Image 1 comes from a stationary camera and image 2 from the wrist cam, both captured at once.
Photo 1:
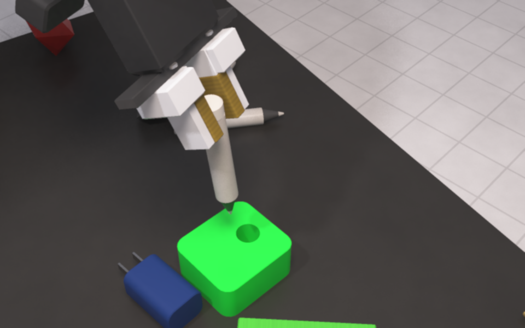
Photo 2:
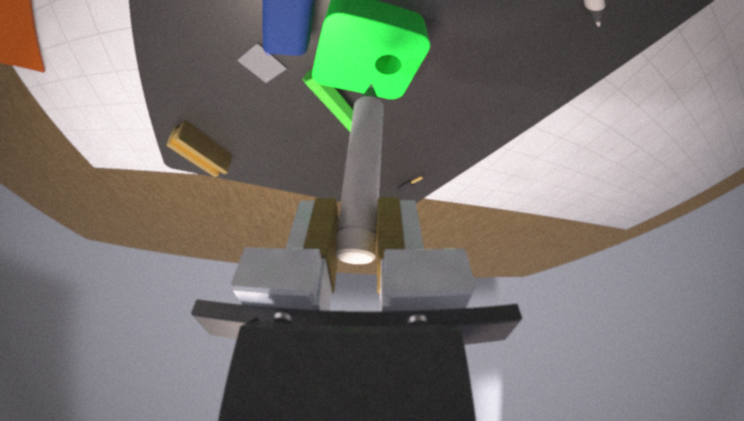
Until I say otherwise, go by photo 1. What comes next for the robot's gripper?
Tilt the held marker's back end 5.1° to the right, pivoting on its leading end. Move the held marker 11.3 mm to the right and 4.8 mm away from the viewer. Then push it straight in.

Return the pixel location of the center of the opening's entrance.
(247, 233)

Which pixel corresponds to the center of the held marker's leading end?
(230, 213)

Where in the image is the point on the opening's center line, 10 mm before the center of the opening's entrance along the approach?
(247, 223)

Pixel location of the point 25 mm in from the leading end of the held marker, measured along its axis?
(225, 188)

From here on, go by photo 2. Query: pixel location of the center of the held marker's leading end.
(371, 84)

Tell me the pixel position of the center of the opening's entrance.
(388, 65)

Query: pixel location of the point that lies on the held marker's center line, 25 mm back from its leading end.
(368, 115)

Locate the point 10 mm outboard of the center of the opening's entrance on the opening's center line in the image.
(388, 74)

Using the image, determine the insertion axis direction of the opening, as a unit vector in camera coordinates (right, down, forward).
[0.01, -0.93, 0.37]

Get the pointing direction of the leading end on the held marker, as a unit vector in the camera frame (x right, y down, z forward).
[0.06, -0.90, 0.44]

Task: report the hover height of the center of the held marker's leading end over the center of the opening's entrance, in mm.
27.1 mm

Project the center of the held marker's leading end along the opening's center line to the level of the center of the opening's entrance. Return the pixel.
(371, 56)

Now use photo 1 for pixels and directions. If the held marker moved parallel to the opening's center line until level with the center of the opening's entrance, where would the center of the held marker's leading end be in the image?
(231, 239)
